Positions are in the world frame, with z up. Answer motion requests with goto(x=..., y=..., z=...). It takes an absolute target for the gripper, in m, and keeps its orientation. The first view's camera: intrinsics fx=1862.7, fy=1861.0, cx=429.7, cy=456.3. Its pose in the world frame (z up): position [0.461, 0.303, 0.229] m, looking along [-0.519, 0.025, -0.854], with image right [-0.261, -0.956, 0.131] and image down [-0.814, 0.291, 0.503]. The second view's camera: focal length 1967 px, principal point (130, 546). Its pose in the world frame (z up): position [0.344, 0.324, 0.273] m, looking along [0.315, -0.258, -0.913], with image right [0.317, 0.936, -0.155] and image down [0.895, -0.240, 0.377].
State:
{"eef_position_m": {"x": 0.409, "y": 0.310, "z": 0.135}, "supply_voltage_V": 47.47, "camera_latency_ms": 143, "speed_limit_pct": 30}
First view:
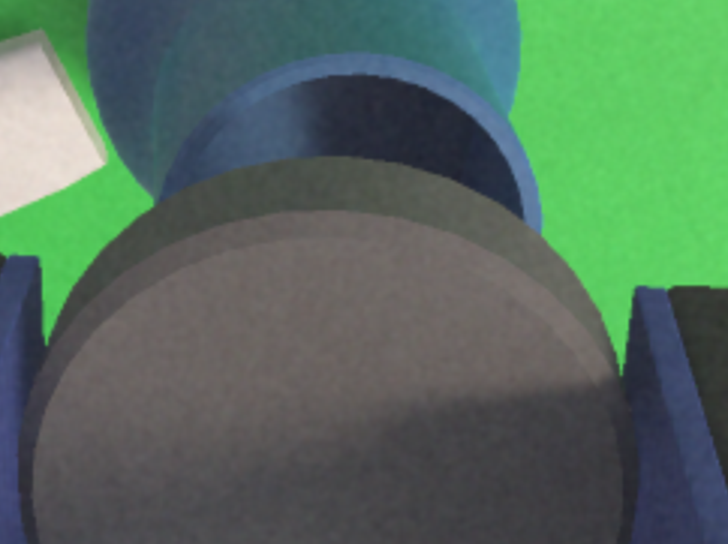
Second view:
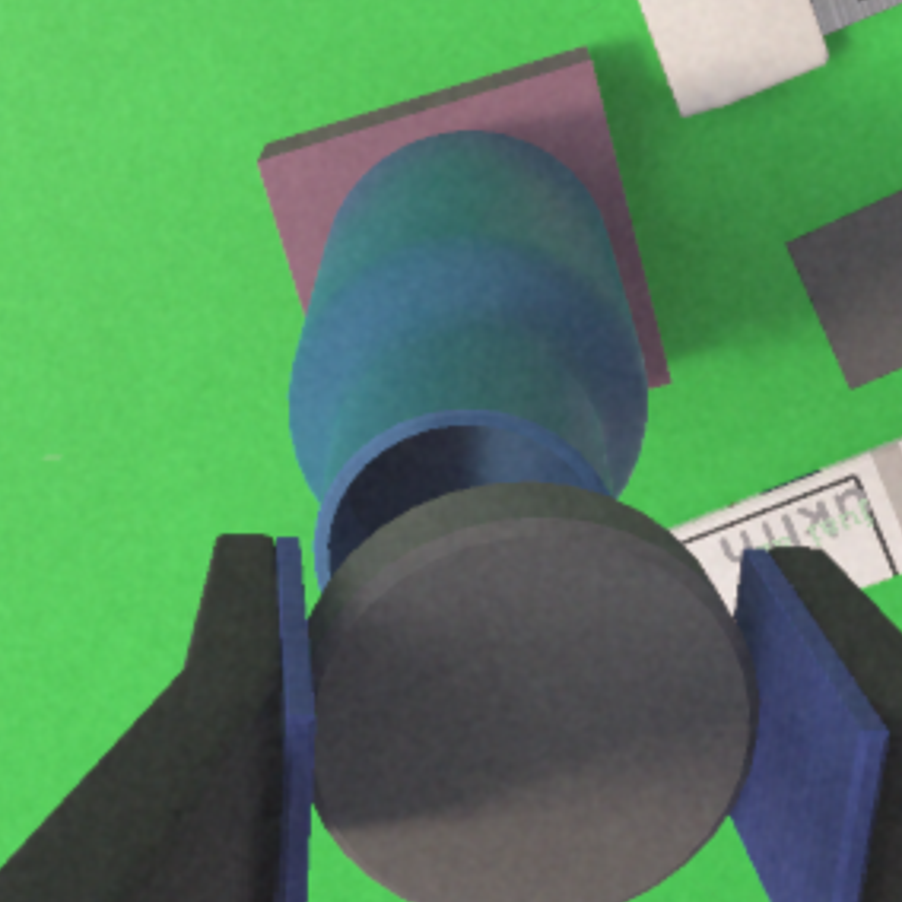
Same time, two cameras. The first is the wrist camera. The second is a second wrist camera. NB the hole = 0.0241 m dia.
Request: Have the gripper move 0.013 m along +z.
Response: goto(x=0.409, y=0.310, z=0.148)
